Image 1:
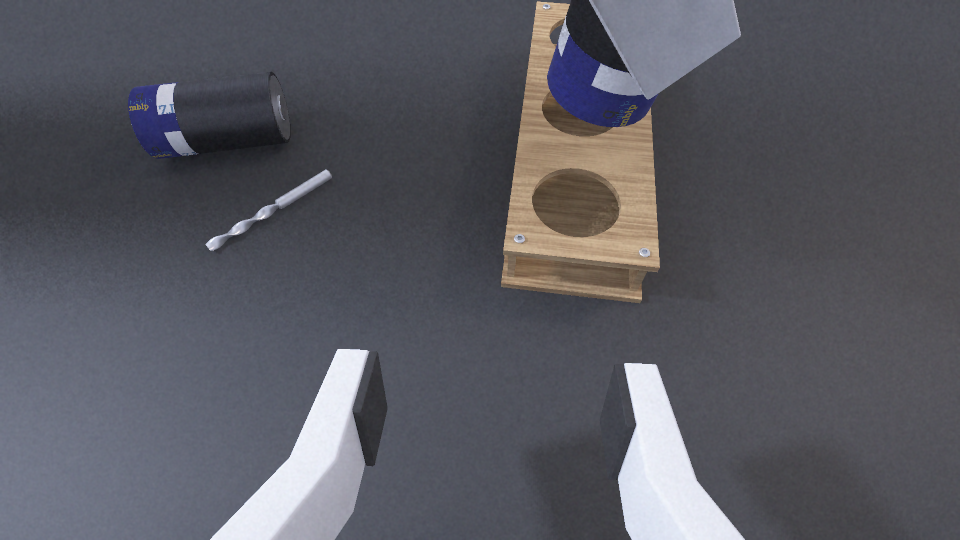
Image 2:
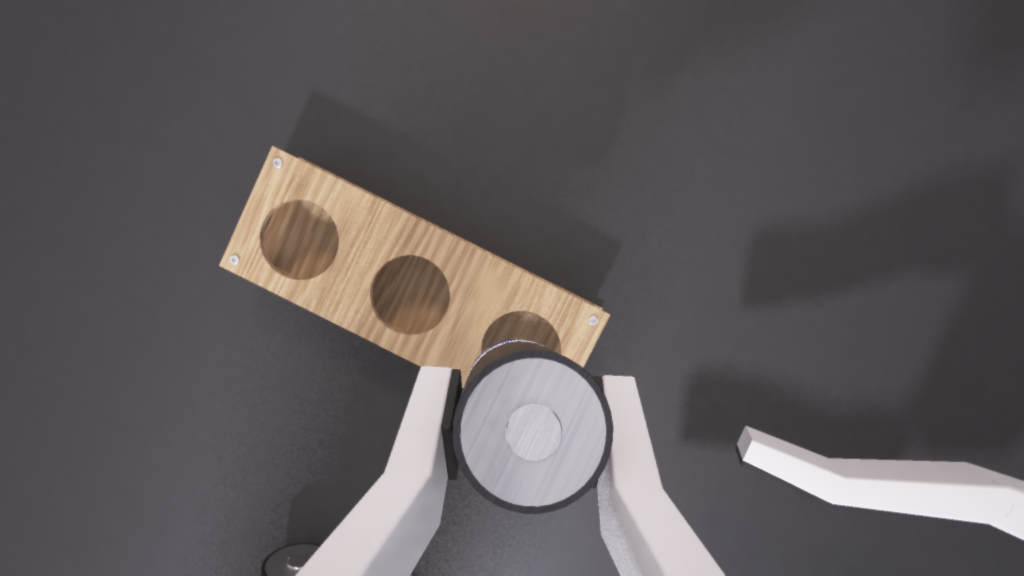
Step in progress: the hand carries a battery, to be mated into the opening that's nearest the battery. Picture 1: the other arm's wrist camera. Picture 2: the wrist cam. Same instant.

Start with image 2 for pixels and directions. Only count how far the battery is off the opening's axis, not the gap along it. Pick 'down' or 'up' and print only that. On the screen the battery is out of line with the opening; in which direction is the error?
down
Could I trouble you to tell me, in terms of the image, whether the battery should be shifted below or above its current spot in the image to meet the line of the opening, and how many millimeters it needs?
Above, 1.8 mm
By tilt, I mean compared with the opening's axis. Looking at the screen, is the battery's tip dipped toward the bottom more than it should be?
Yes
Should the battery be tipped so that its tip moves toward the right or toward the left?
Its tip should move toward the right.
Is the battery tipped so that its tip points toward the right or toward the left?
Its tip points toward the left.
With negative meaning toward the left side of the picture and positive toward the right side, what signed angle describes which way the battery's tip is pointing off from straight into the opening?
-5°
